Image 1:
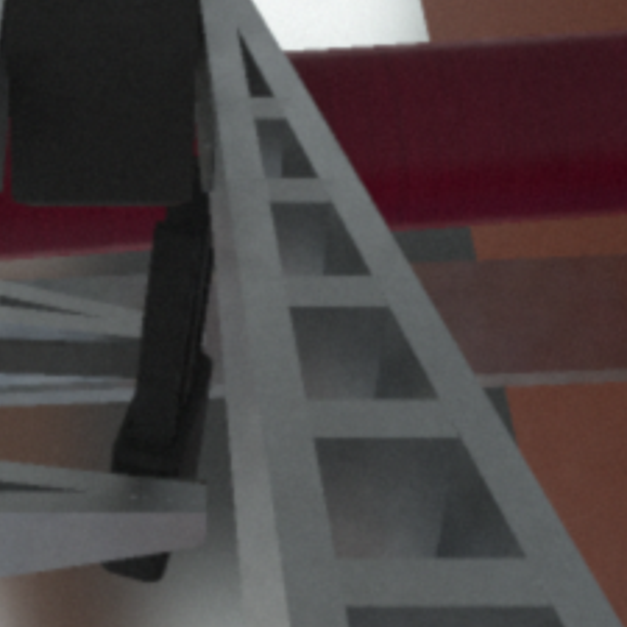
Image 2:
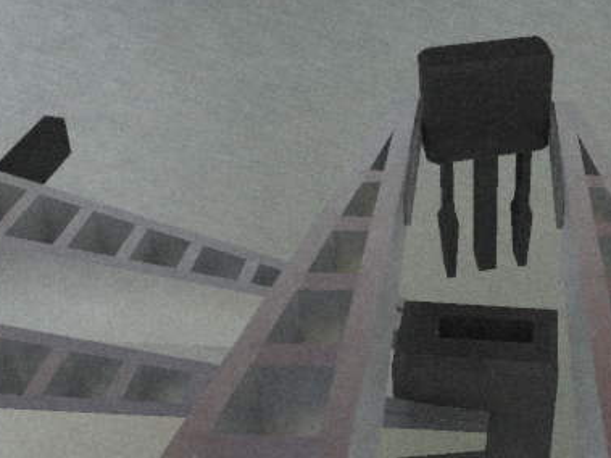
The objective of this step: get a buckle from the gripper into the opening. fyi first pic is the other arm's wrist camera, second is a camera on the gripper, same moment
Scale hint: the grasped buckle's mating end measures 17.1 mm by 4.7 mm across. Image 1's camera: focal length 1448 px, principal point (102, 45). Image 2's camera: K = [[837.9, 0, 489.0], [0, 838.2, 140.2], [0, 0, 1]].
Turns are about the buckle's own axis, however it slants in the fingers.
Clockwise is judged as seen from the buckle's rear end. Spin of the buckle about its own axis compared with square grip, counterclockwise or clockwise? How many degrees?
13 degrees counterclockwise

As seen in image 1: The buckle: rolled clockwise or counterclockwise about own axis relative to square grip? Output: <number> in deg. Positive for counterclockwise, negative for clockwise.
-13
